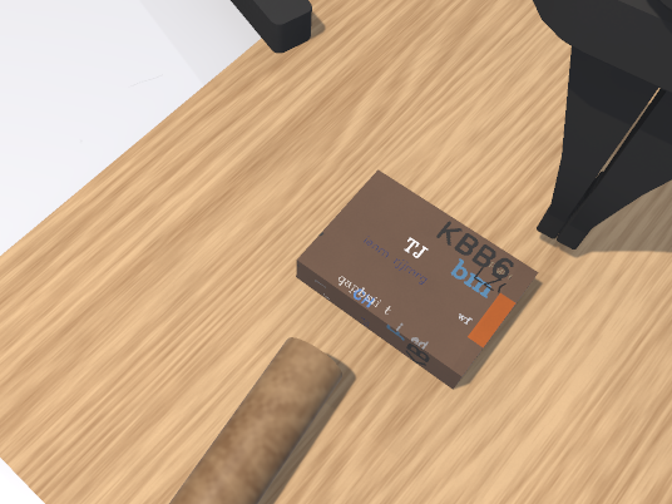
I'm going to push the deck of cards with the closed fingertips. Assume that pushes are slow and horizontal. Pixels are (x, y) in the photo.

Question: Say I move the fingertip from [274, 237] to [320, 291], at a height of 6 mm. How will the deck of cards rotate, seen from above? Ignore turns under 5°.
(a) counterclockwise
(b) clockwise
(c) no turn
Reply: a
